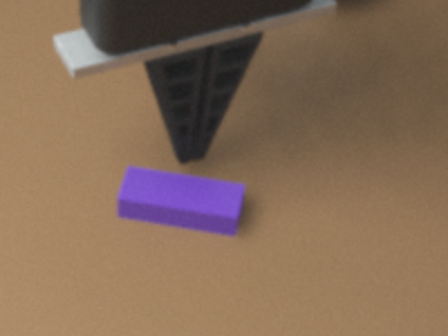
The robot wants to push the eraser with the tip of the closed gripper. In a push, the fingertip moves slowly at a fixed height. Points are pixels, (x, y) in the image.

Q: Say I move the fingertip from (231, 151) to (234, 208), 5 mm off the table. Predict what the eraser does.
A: It slides, and turns clockwise by about 25° (seen from above).
